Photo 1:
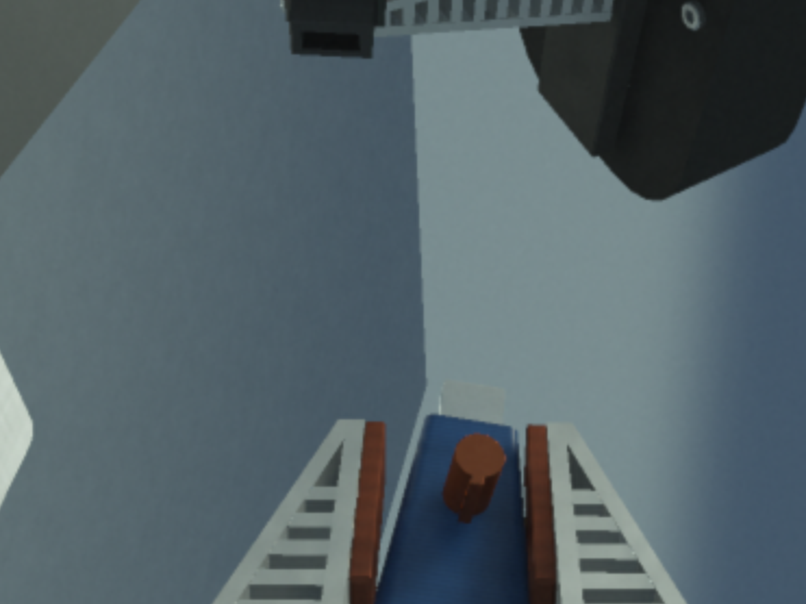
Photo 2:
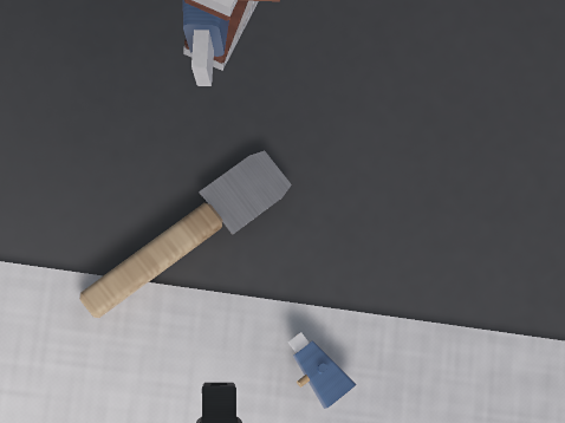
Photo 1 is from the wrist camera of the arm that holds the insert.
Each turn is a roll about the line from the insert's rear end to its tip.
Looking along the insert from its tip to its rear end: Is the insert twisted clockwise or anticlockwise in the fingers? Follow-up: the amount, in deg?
9° anticlockwise
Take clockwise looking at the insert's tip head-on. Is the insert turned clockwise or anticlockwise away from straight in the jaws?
anticlockwise
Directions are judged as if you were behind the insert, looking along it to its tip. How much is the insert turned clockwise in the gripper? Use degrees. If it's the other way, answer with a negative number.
9
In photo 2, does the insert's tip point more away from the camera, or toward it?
toward
